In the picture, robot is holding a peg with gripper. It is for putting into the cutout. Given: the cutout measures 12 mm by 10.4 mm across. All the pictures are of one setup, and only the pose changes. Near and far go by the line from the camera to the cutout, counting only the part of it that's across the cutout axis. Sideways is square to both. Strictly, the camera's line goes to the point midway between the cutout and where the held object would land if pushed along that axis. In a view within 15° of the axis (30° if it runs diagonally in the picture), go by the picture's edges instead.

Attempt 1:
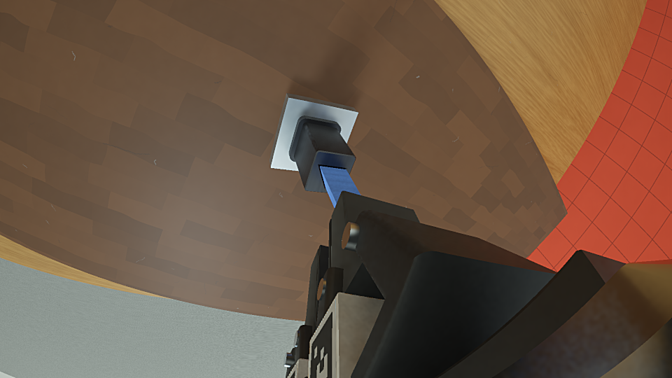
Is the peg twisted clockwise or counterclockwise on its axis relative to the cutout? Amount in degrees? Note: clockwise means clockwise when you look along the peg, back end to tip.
0 degrees
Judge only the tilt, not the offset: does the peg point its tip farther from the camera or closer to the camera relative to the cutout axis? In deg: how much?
0 degrees
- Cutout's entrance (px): (330, 174)
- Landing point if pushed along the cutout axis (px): (330, 174)
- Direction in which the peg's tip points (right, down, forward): [-0.28, -0.59, 0.76]
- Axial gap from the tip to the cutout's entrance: 0 mm

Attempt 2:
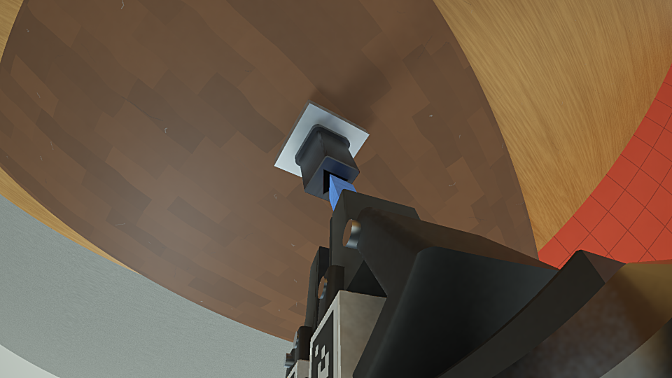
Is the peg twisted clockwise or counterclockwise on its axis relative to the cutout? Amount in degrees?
1 degree clockwise
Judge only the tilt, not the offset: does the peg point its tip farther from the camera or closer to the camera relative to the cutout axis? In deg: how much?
3 degrees farther
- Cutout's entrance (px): (332, 181)
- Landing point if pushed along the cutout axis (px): (336, 183)
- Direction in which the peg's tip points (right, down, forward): [-0.19, -0.50, 0.84]
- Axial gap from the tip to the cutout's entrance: 2 mm

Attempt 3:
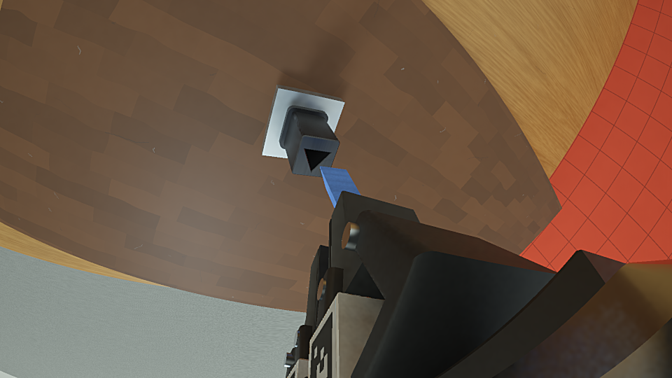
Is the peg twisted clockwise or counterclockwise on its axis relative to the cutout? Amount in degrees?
0 degrees
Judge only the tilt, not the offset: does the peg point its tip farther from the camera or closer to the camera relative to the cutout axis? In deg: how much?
0 degrees
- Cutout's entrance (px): (315, 158)
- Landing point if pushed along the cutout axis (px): (323, 159)
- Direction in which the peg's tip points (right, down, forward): [-0.28, -0.59, 0.76]
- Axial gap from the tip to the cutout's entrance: 11 mm

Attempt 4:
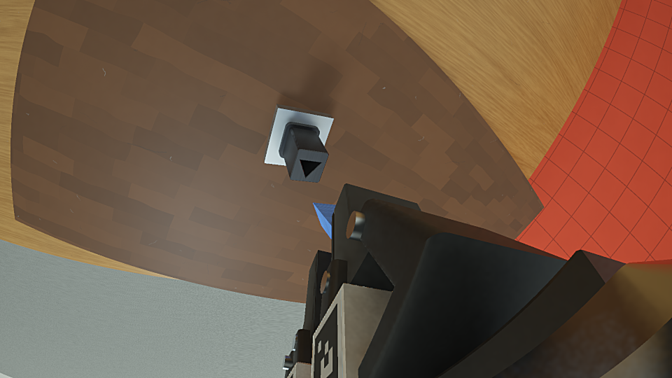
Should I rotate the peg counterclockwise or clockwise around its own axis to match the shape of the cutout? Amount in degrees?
0 degrees
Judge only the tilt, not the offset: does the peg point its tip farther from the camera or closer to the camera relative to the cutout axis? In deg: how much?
19 degrees farther
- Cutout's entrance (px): (309, 167)
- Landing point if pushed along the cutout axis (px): (305, 166)
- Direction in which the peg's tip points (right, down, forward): [-0.32, -0.27, 0.91]
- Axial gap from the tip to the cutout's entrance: 35 mm

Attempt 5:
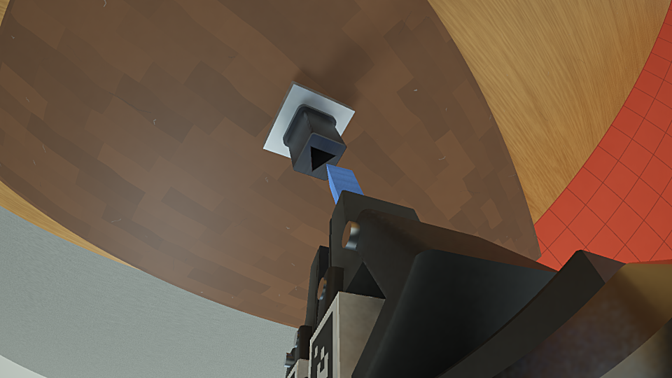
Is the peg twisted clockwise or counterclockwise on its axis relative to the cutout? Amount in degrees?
6 degrees counterclockwise
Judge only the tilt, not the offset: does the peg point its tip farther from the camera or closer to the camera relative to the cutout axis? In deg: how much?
1 degree closer
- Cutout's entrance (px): (320, 158)
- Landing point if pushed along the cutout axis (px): (330, 162)
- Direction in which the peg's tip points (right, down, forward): [-0.22, -0.60, 0.77]
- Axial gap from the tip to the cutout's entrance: 9 mm

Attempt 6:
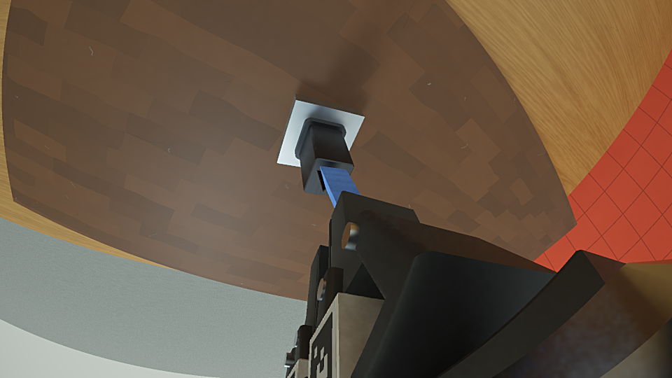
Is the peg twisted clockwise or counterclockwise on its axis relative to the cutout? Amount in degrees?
0 degrees
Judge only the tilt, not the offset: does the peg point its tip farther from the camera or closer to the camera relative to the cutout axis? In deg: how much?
4 degrees farther
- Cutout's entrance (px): (328, 179)
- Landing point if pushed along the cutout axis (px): (329, 169)
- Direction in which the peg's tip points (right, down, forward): [-0.28, -0.59, 0.76]
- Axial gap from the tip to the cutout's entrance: 3 mm

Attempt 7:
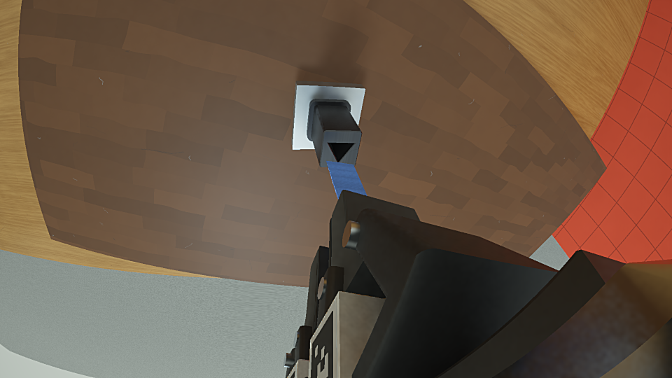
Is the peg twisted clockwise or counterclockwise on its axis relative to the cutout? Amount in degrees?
10 degrees clockwise
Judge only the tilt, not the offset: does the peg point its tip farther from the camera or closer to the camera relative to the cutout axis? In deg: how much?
0 degrees
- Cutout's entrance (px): (340, 150)
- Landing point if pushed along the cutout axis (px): (330, 150)
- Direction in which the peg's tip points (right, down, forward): [-0.21, -0.64, 0.74]
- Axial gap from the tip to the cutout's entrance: 14 mm

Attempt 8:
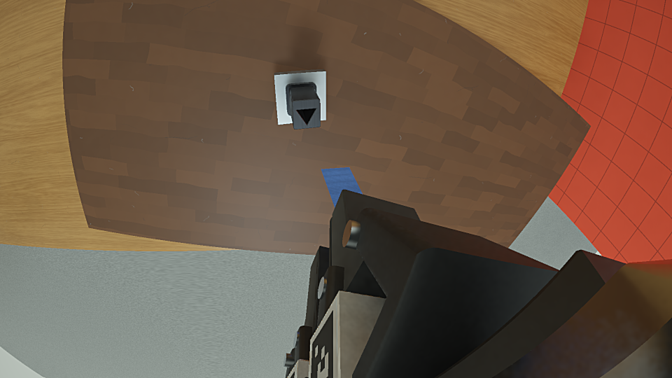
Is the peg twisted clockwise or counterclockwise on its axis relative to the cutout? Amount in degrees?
4 degrees clockwise
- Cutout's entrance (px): (306, 114)
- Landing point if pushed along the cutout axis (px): (310, 110)
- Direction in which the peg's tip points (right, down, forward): [-0.24, -0.60, 0.77]
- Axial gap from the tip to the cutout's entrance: 68 mm
